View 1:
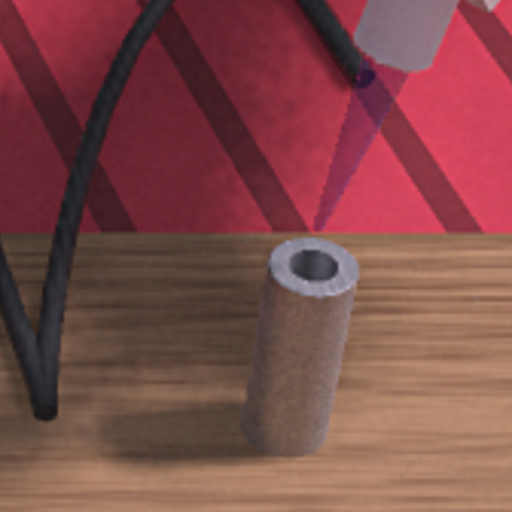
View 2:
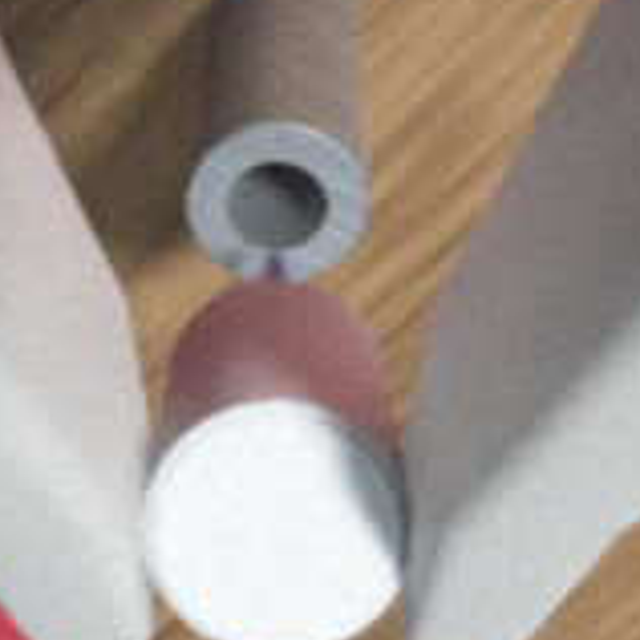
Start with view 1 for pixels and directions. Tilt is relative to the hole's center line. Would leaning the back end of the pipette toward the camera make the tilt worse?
No
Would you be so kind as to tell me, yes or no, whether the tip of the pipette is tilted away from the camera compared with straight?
No
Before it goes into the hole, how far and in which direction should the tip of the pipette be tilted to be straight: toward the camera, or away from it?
15° away from the camera
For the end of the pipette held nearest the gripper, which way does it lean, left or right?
right
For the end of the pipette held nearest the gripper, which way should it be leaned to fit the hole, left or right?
left
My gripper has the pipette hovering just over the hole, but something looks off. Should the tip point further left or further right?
Further right.
